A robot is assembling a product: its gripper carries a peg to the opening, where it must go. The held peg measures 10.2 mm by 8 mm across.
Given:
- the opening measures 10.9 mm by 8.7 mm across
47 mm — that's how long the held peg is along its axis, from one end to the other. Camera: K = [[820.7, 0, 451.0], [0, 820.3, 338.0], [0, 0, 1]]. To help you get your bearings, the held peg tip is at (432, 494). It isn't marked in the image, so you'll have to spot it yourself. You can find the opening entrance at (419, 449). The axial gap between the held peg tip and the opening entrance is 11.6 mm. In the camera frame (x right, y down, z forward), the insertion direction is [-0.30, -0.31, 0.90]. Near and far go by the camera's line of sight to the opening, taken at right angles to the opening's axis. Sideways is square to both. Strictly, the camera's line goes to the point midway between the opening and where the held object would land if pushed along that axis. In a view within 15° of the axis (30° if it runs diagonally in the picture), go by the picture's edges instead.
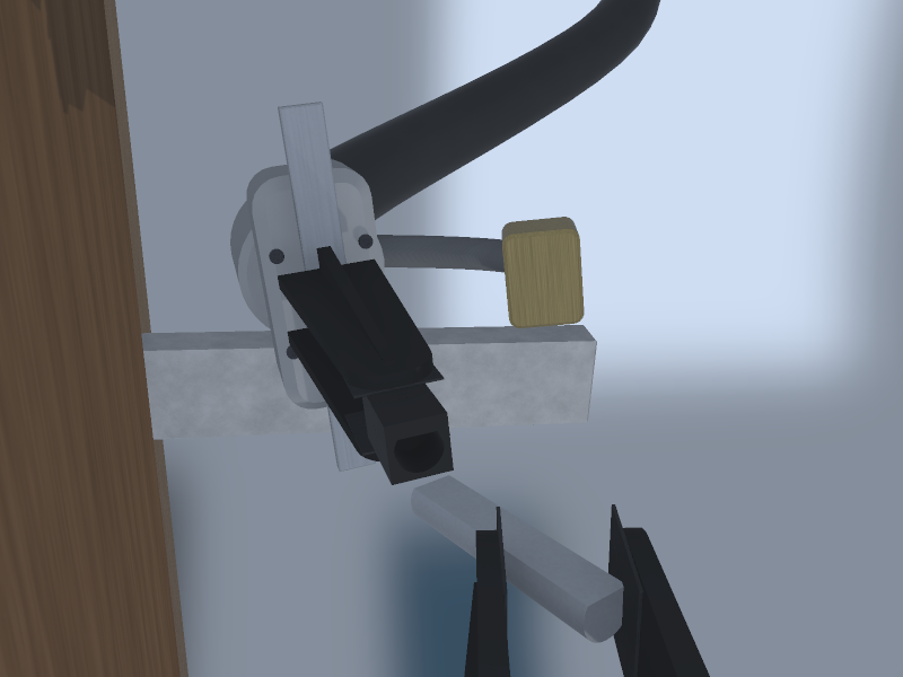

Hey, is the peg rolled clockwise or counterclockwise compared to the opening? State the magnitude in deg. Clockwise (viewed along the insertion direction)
4 degrees clockwise

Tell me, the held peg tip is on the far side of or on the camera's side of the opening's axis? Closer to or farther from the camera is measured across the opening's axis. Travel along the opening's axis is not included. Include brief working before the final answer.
Tip at (432, 494), opening at (419, 449)
Gap along the axis ≈ 11.6 mm
Pushed straight in, it lands at (417, 468)
Its miss has a component of 15.2 px away from the camera
Scale that way ≈ 4.13 px/mm
Offset = 15.2 / 4.13 = 3.7 mm
So: far side

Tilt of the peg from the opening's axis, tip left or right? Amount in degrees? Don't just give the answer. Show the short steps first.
Tip at (432, 494)
30 mm back along its center line: (533, 561)
If it were straight, that would be at (483, 582)
The difference has a component of 54.0 px right
At about 6.02 px/mm, that's 54.0 / 6.02 = 9.0 mm
Its rear end leans asin(9.0 / 30) = 17° that way, so its tip points left
So: 17 degrees left
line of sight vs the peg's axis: 43 degrees
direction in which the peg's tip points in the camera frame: [-0.58, -0.23, 0.78]
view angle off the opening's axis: 30 degrees
